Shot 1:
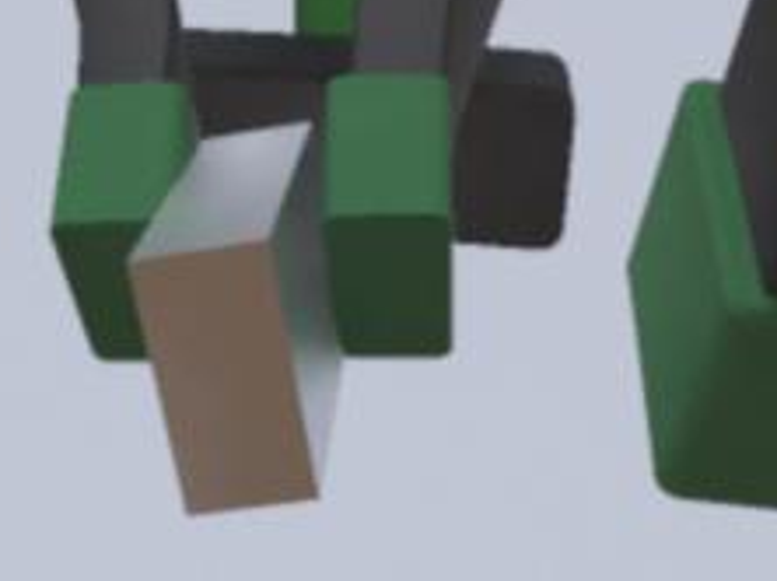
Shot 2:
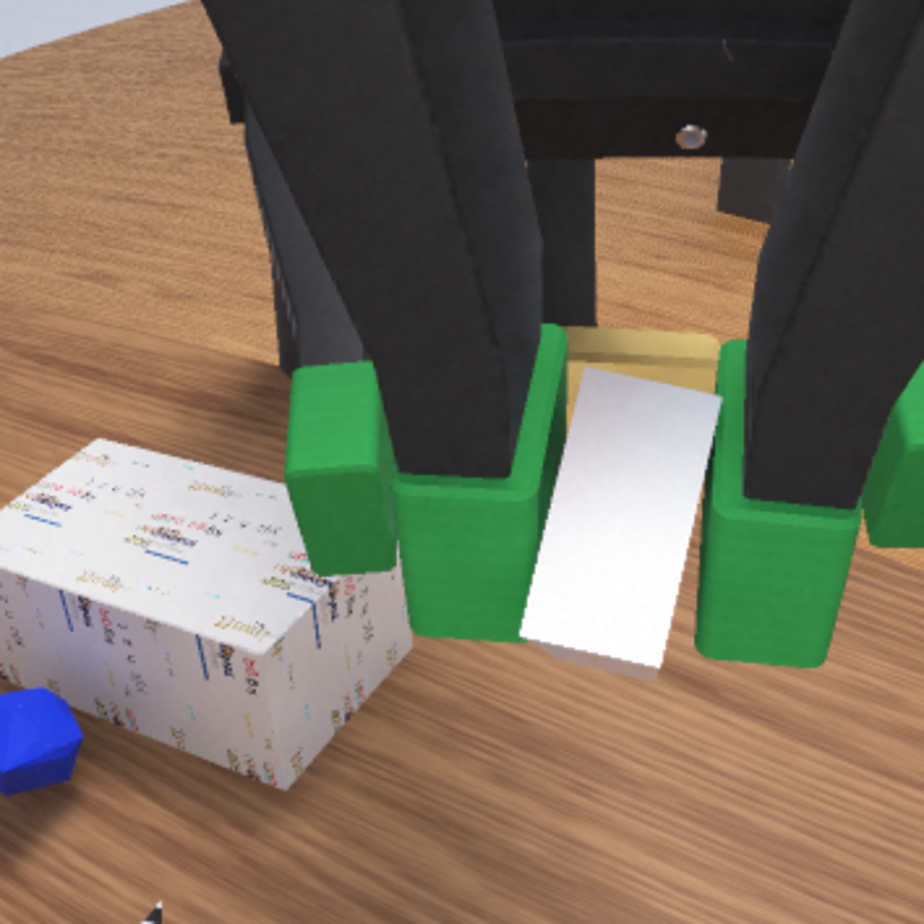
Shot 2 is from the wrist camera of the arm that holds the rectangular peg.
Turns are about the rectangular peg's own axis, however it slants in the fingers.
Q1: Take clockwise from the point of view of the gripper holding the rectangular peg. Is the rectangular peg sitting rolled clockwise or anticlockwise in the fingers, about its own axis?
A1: clockwise

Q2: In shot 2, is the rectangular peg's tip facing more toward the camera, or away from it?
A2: away
